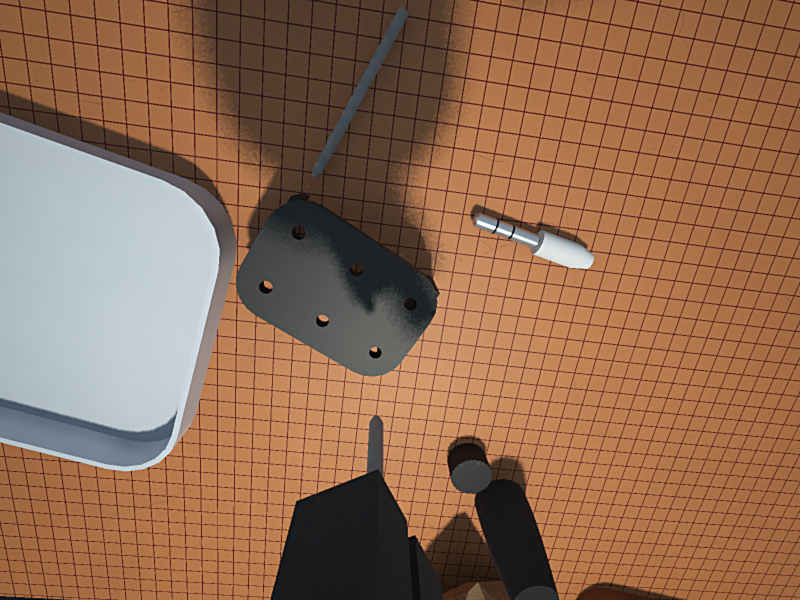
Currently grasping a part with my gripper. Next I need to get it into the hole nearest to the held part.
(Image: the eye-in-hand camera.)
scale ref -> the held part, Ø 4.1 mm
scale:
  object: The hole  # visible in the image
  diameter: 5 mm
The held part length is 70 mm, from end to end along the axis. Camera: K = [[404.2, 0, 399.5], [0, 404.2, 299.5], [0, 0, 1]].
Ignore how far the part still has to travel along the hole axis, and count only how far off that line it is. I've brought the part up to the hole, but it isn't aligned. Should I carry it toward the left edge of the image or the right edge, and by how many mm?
The left edge, 1.1 mm
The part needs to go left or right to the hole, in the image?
Left
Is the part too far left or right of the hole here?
right
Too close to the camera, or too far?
Too far.
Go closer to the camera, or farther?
Closer.
